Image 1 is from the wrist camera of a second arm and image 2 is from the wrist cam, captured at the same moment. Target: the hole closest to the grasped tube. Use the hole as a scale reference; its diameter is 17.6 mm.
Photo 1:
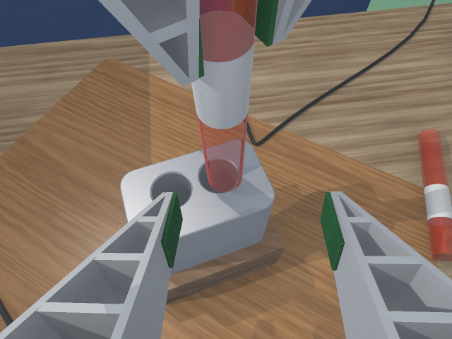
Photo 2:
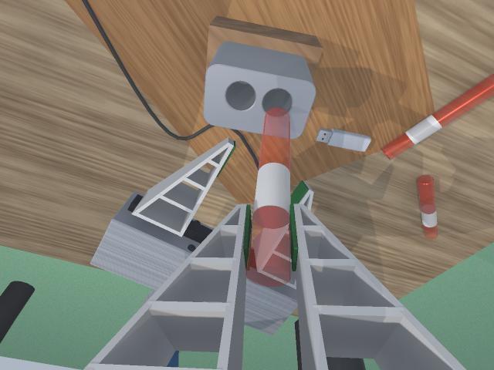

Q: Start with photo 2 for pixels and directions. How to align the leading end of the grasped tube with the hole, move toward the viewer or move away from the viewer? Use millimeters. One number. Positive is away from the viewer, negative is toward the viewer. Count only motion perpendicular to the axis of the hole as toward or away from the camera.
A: -6
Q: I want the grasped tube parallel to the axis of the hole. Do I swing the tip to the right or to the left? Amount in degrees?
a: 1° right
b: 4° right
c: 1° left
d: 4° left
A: d
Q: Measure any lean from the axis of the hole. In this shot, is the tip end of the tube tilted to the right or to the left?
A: It's tilted to the right.
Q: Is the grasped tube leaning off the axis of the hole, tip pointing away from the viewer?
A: No
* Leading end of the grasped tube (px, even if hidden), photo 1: [225, 176]
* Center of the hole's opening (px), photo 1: [218, 174]
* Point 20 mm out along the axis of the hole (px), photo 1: [217, 150]
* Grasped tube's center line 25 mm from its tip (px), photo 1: [223, 148]
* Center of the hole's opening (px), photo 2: [277, 103]
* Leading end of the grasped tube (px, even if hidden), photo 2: [277, 117]
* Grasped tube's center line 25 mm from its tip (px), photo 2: [275, 143]
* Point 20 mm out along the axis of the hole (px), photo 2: [278, 119]
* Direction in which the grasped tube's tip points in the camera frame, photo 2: [0.11, -0.70, 0.70]
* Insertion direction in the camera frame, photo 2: [0.06, -0.65, 0.76]
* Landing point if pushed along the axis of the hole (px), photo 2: [277, 112]
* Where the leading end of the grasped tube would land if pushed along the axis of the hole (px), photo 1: [225, 184]
